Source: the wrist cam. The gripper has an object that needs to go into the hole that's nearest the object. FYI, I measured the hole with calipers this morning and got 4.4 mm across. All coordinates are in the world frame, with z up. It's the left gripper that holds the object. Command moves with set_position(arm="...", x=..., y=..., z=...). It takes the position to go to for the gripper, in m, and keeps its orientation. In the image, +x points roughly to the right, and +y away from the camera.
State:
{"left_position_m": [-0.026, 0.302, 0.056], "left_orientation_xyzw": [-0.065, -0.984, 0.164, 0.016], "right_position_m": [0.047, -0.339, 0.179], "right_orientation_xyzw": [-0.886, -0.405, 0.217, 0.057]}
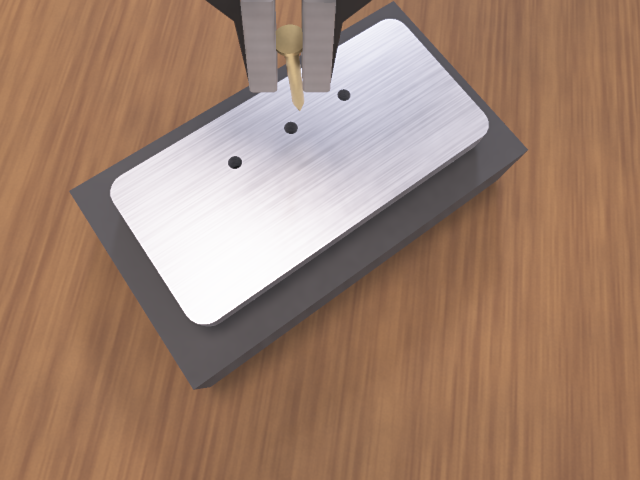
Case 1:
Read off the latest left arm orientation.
[-0.065, -0.984, 0.164, 0.016]
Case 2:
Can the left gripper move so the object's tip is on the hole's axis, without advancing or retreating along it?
set_position(arm="left", x=-0.029, y=0.303, z=0.056)
